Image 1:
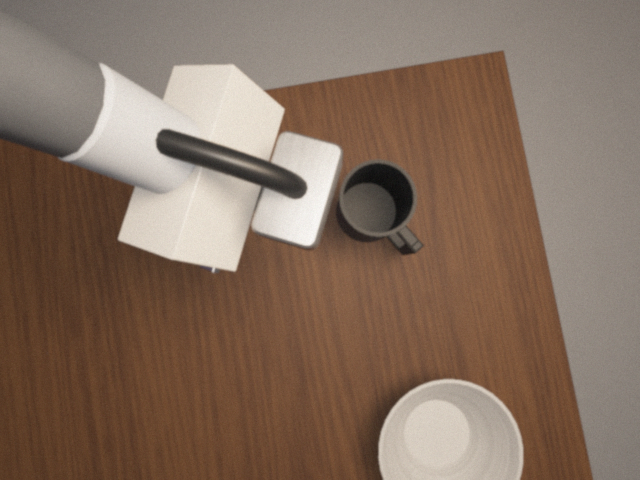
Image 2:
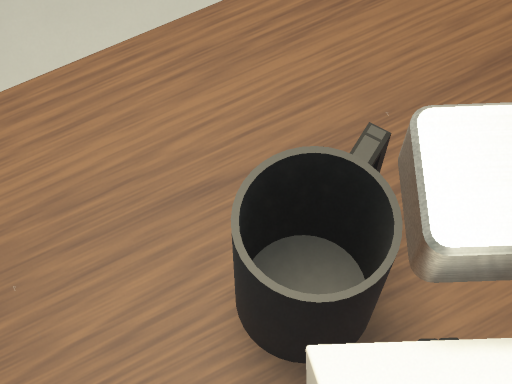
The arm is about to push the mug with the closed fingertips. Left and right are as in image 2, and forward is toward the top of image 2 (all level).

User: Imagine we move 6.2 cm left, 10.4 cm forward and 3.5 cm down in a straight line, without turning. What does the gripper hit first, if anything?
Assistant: The mug
